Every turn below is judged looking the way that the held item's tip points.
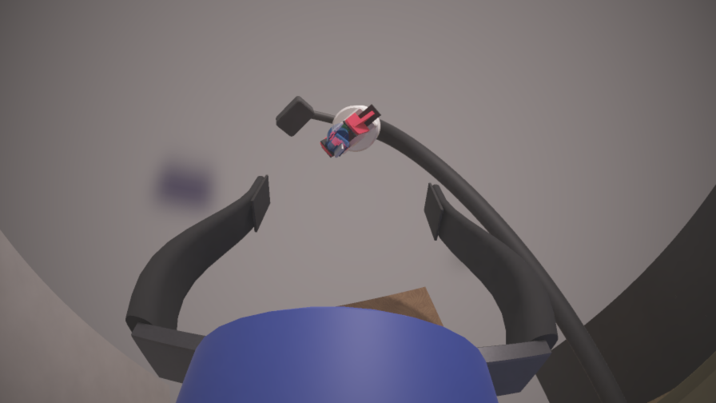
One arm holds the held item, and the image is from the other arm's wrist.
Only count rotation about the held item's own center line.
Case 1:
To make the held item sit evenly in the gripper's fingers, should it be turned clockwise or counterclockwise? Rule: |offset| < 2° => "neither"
counterclockwise
